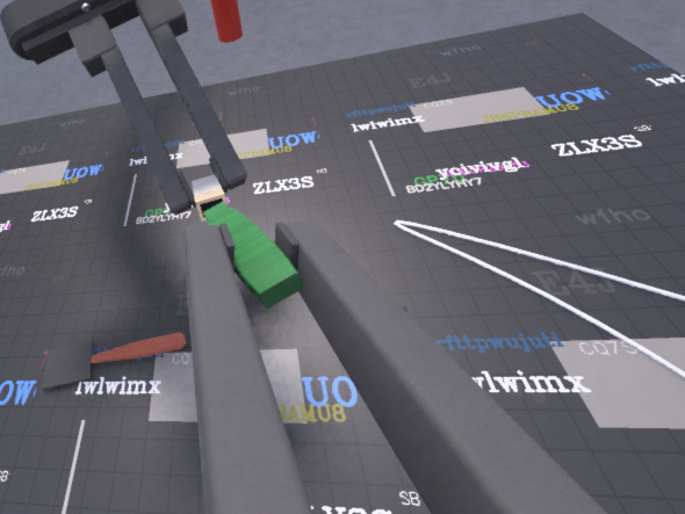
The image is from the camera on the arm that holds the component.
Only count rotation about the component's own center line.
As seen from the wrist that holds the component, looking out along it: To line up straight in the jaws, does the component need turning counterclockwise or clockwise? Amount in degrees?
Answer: 27 degrees clockwise

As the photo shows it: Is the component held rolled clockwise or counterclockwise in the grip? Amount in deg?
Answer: 27 degrees counterclockwise
